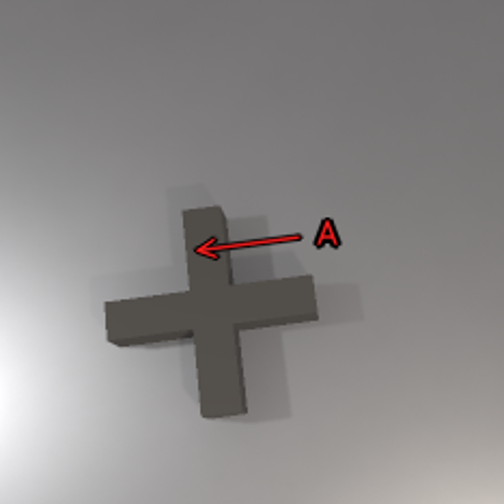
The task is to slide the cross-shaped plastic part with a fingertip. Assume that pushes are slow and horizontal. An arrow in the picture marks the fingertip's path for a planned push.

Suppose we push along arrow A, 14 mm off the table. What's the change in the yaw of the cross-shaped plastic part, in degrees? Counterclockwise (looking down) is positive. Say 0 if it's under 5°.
25
